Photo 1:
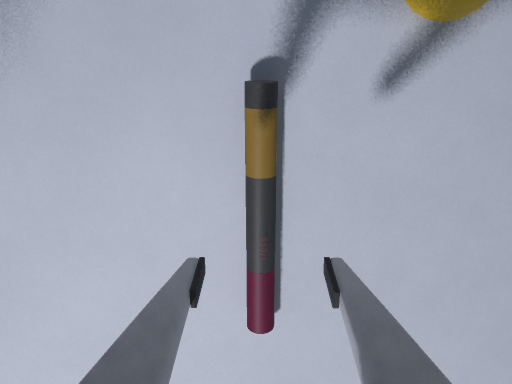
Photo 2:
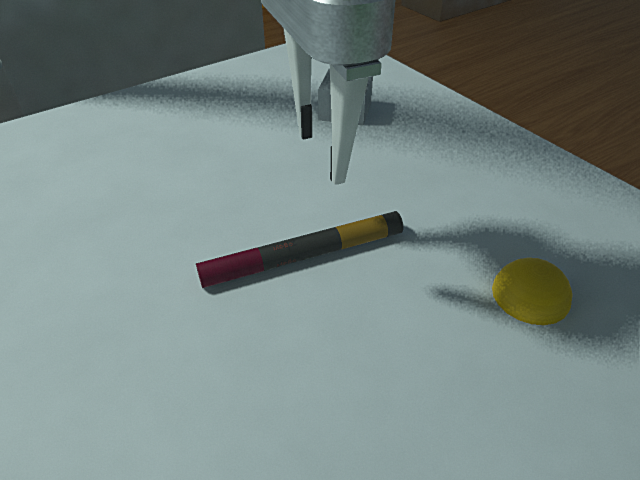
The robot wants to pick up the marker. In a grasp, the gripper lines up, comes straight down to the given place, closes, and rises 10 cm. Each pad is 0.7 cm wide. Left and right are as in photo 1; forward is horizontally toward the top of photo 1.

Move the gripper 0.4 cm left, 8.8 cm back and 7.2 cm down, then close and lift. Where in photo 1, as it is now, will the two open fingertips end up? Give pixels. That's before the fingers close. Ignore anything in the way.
[220, 330] and [291, 331]

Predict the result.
The fingers miss it, and close on air.

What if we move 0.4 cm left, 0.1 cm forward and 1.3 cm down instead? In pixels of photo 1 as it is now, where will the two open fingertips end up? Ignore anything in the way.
[198, 245] and [308, 245]

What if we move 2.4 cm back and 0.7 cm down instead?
[210, 306] and [317, 306]

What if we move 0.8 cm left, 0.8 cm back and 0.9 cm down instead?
[189, 270] and [298, 270]

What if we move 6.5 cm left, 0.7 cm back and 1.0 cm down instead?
[46, 265] and [154, 265]
